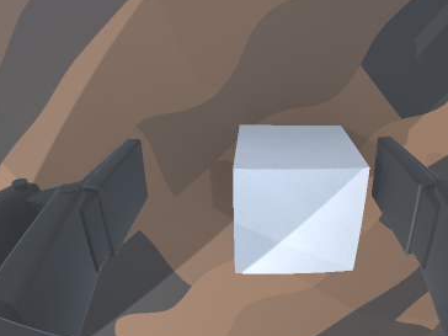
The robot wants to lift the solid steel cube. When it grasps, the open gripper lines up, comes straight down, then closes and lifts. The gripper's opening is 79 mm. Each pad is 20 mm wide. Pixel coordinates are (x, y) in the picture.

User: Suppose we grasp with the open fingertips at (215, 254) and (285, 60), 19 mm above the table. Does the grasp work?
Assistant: Yes
